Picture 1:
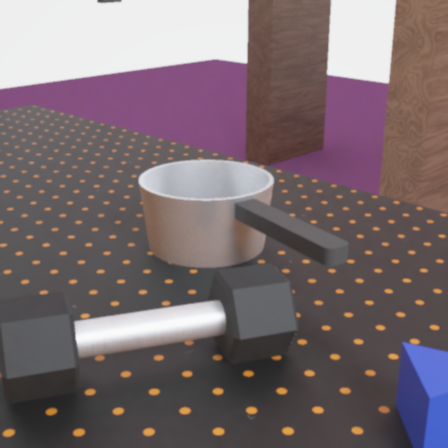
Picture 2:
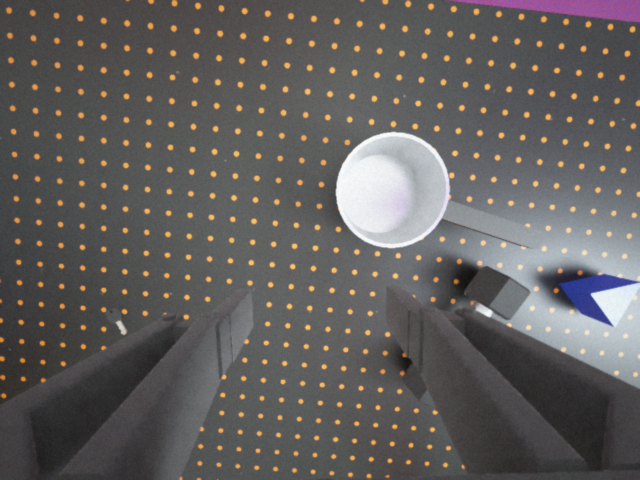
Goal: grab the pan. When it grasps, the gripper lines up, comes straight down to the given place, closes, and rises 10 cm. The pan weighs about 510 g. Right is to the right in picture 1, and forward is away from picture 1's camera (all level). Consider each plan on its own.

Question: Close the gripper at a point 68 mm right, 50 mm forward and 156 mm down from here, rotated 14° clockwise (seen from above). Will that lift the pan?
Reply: No

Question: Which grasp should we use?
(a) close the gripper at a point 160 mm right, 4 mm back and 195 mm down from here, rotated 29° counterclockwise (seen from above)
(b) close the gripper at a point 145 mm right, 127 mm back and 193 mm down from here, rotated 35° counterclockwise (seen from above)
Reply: (a)

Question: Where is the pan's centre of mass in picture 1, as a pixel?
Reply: (211, 220)
